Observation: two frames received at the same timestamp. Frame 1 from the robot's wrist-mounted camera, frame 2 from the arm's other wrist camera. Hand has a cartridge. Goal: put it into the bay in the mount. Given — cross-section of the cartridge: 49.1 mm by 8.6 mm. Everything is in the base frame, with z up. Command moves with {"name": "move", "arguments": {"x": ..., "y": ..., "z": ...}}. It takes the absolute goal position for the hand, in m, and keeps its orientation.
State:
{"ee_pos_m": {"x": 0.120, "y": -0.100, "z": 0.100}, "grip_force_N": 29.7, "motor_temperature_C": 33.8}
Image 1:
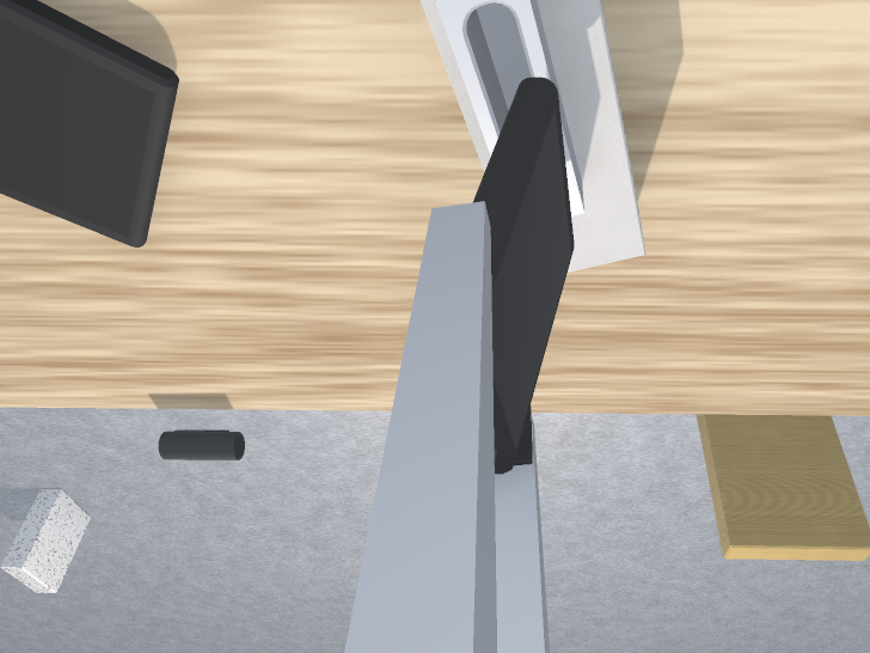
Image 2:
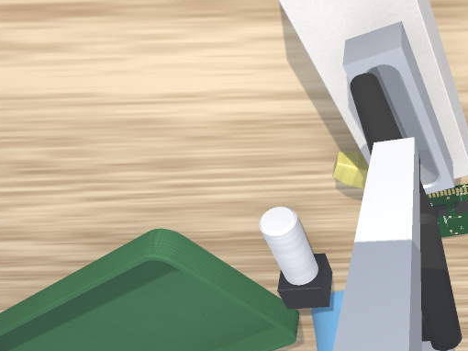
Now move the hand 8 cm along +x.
{"name": "move", "arguments": {"x": 0.200, "y": -0.100, "z": 0.100}}
